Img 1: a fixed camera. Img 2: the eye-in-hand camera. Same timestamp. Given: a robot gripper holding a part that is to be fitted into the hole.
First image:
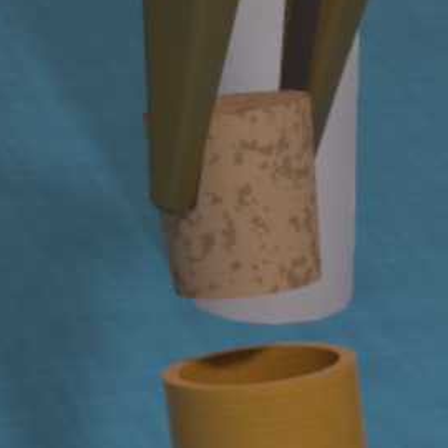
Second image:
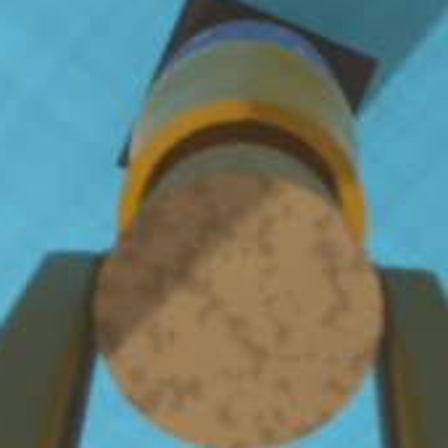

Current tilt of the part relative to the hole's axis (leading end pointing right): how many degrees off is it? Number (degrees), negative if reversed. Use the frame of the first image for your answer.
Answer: 0
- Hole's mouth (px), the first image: [258, 364]
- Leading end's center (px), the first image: [247, 283]
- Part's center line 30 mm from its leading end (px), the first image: [228, 123]
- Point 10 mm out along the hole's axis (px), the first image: [252, 312]
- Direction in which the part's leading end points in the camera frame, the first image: [0.13, 0.99, 0.07]
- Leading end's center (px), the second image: [240, 246]
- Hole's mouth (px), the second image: [241, 223]
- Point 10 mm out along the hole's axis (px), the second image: [240, 238]
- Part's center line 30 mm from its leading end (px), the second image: [238, 306]
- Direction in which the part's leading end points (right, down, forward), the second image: [0.01, -0.14, 0.99]
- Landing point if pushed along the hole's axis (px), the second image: [241, 222]
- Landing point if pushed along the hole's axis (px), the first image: [257, 364]
